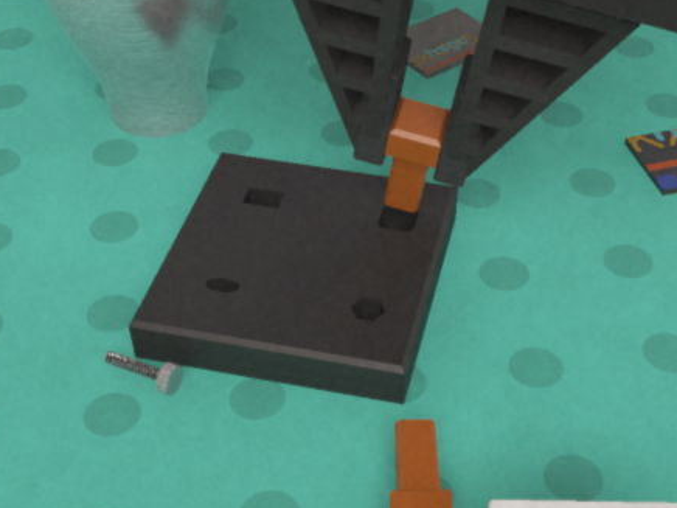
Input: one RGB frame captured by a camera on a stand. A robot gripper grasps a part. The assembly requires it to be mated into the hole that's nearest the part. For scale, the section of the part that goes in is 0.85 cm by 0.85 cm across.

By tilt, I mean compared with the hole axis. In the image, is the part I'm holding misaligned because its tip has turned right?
No

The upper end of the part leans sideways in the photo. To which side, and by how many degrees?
Right, 7°

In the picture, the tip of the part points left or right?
left

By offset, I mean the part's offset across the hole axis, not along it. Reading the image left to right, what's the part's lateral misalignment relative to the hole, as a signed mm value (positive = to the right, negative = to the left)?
+1.1 mm

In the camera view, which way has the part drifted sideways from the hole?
To the right

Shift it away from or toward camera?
Toward

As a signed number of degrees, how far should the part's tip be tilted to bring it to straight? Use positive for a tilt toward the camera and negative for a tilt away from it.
+12°

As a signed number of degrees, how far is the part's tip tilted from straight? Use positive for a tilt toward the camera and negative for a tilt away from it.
-12°

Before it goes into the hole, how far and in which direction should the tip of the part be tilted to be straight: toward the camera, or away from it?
12° toward the camera
